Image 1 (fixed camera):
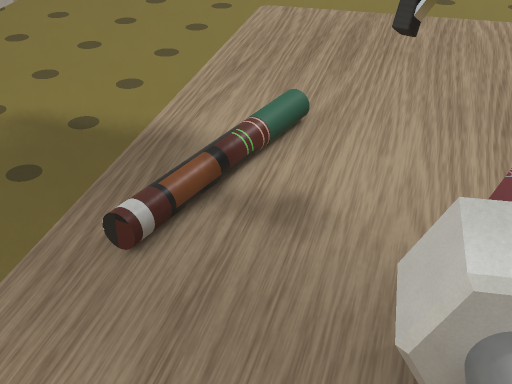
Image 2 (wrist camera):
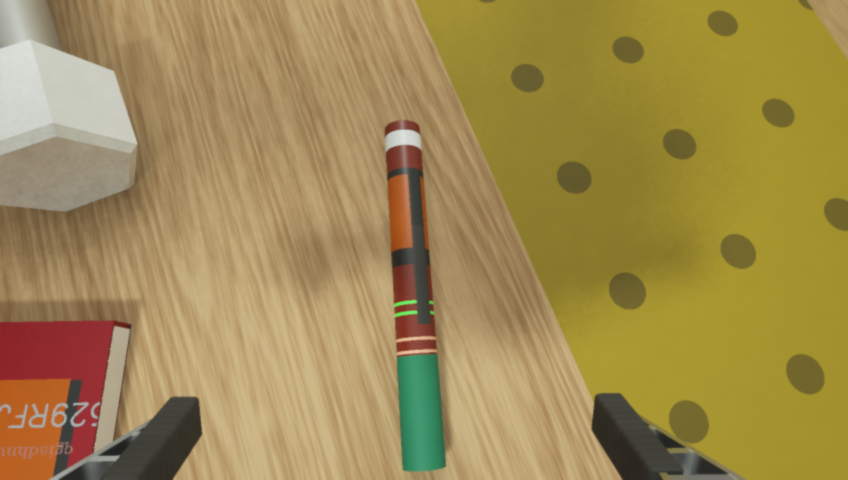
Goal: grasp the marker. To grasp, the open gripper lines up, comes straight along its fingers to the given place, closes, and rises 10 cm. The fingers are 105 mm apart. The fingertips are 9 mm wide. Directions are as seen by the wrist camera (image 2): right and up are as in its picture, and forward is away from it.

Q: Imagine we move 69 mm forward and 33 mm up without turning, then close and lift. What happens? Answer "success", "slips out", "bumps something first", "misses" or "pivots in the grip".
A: success
